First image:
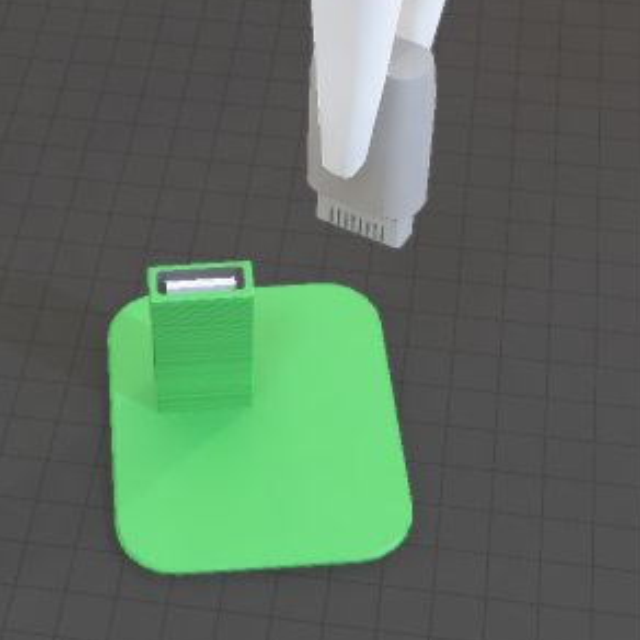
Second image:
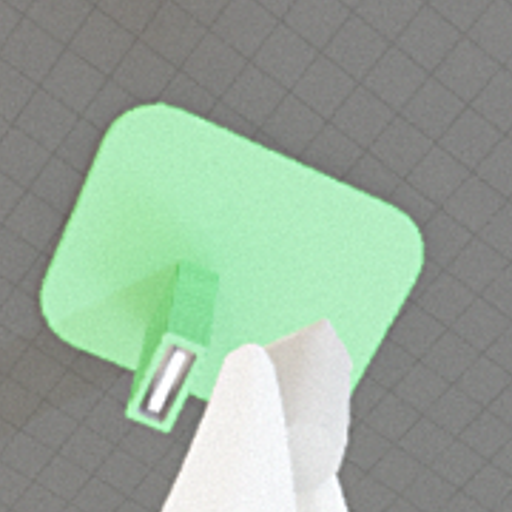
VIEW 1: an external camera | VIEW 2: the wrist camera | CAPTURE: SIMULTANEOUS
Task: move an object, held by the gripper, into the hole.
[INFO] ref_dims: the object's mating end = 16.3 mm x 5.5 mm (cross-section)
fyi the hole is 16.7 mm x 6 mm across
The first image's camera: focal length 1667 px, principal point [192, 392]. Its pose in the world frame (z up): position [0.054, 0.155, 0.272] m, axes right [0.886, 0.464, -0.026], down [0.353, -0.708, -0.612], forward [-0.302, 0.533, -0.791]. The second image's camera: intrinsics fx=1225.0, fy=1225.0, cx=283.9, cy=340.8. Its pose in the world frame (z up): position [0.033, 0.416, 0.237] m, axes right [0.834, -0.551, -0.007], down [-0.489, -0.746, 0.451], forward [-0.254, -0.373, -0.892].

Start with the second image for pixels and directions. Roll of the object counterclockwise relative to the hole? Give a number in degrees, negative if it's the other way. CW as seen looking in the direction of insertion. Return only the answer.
-36

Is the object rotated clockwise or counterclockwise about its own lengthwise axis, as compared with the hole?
clockwise

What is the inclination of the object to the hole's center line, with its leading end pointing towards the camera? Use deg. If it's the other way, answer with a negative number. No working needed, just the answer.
-1

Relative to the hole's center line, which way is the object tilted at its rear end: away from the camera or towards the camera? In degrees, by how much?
1° towards

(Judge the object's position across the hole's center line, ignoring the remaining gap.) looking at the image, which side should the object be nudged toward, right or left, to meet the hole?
left

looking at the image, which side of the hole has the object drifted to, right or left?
right

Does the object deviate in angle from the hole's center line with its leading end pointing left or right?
right

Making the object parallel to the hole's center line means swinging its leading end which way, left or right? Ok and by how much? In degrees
4° left

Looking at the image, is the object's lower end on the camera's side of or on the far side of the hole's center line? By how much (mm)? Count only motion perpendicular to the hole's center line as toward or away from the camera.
23 mm to the camera's side

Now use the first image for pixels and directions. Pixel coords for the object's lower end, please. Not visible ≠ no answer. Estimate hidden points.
[363, 224]

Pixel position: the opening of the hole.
[200, 280]

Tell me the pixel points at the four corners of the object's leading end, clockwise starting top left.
[330, 199], [413, 231], [398, 250], [314, 217]

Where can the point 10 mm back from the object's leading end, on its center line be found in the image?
[366, 180]

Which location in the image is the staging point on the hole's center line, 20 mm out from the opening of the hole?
[198, 205]

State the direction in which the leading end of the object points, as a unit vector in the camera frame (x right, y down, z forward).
[0.03, 0.67, 0.75]

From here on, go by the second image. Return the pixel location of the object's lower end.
[289, 351]

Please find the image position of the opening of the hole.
[166, 384]

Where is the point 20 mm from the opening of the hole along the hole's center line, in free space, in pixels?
[155, 440]

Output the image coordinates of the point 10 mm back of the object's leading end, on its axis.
[285, 379]

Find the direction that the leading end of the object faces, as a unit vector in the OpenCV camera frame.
[0.07, -0.42, 0.90]

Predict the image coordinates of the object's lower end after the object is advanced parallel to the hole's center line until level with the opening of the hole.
[290, 286]

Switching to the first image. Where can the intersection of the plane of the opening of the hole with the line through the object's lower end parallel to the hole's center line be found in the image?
[356, 319]
